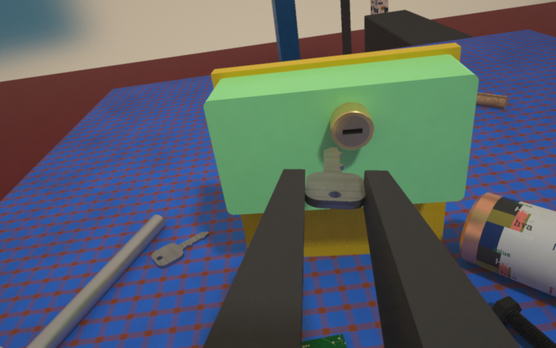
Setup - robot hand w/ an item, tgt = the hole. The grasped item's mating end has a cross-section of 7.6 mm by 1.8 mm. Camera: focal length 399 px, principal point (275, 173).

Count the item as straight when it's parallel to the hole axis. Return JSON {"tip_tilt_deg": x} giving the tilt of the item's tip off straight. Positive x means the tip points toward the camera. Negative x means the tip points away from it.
{"tip_tilt_deg": -3}
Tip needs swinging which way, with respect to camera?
Toward the camera.
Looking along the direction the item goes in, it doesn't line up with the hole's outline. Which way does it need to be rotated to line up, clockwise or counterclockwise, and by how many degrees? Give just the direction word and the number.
counterclockwise 6
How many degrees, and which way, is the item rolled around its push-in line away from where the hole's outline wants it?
6° clockwise.
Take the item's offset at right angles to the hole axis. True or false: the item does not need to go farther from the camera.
True
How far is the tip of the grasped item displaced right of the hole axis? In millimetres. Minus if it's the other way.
-8.3
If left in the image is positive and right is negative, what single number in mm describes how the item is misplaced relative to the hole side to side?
+8.3 mm
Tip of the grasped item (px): (333, 149)
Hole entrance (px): (352, 131)
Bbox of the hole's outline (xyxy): [342, 128, 362, 134]
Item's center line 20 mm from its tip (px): (334, 173)
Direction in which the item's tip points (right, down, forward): [0.12, -0.46, 0.88]
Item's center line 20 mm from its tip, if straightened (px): (336, 175)
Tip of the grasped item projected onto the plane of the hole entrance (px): (332, 140)
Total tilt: 4°
